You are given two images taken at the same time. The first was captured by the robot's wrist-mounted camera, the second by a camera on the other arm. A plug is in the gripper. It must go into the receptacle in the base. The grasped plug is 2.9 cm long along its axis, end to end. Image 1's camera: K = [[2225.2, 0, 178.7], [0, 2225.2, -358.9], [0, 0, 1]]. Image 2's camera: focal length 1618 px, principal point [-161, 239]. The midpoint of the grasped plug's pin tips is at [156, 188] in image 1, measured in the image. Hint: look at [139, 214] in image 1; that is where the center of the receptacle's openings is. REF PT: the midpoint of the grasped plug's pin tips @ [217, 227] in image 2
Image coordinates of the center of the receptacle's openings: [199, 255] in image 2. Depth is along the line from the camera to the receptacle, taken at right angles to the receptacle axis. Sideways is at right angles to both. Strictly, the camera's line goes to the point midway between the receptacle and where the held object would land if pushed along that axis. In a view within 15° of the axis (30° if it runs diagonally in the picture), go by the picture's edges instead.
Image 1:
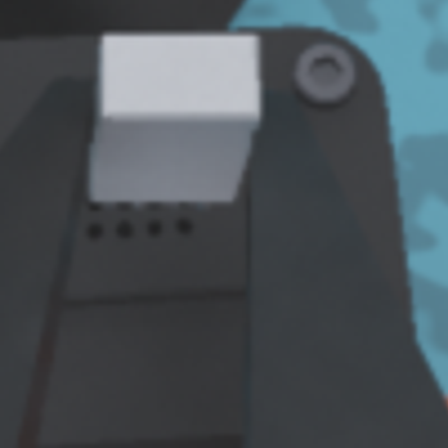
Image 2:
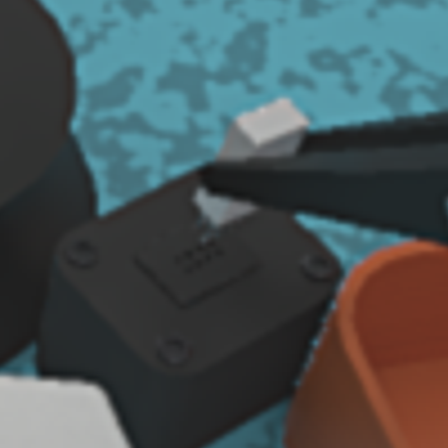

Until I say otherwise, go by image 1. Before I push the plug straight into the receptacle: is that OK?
Not yet. Swing the plug's back end 3° left and 5° away from the camera, pivoting on its lower end. Roll it 2° counterclockwise, as seen from its back end. Move the plug 1 mm left and 1 mm away from the camera. Then slide it straight in.

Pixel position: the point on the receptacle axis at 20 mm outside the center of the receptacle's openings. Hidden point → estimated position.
[138, 121]

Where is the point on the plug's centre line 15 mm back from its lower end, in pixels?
[168, 133]

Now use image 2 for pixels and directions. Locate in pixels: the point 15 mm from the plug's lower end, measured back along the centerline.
[245, 173]

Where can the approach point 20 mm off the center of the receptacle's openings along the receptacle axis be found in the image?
[222, 181]

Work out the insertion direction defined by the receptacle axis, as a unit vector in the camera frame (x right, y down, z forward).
[-0.03, 0.64, 0.77]

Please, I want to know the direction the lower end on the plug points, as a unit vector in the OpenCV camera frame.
[-0.12, 0.59, 0.80]

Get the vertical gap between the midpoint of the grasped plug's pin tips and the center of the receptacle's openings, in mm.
8

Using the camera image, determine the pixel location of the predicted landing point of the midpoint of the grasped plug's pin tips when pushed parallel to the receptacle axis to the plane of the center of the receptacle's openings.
[208, 255]

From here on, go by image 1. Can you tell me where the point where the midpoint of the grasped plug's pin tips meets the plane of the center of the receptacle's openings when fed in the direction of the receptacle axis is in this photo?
[155, 223]
